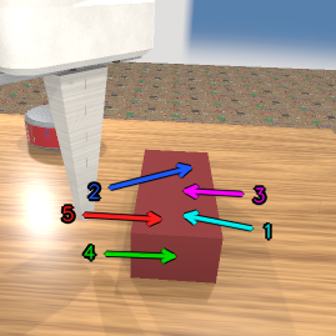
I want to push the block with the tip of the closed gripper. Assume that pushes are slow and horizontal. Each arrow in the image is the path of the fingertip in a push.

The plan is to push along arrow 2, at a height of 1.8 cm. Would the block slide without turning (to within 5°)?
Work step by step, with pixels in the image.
The push goes from [111, 187] to [189, 168].
In the image, it goes mostly right.
The center of mass is at [174, 205].
The push's line passes above the center of mass.
Pushing right, above the center of mass, turns it clockwise.
Answer: No.
